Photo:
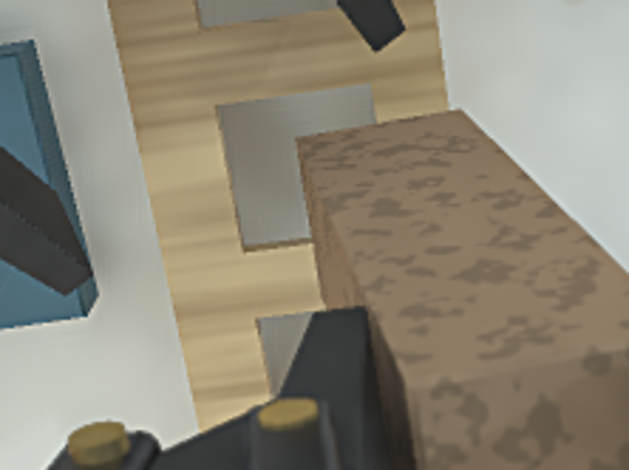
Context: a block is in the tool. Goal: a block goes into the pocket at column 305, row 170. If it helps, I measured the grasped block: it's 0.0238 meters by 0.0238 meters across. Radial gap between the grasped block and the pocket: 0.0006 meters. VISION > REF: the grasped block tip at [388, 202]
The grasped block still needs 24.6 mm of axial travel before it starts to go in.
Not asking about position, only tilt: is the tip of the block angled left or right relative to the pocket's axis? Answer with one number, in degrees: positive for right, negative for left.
-10
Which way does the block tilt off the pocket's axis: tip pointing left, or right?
left
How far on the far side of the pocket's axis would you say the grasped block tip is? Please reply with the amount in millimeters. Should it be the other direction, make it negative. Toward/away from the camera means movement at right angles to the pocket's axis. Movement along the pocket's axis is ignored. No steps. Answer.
-4.1
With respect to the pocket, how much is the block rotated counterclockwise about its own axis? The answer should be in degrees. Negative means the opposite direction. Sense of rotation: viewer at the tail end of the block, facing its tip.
0
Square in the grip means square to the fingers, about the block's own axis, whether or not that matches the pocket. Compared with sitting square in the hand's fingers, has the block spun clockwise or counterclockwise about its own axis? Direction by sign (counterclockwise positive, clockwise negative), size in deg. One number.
0
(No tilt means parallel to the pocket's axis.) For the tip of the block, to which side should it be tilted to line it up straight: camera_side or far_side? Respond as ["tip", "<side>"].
["tip", "camera_side"]
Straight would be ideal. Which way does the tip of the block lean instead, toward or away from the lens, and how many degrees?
Away from the lens, 3°
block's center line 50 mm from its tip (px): [463, 324]
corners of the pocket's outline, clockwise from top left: [214, 105], [370, 83], [393, 232], [242, 253]
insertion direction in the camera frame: [0.02, -0.36, 0.93]
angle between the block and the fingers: 10 deg
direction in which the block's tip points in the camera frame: [-0.15, -0.33, 0.93]
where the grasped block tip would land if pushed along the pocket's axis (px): [389, 155]
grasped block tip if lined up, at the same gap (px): [294, 218]
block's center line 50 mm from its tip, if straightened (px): [386, 339]
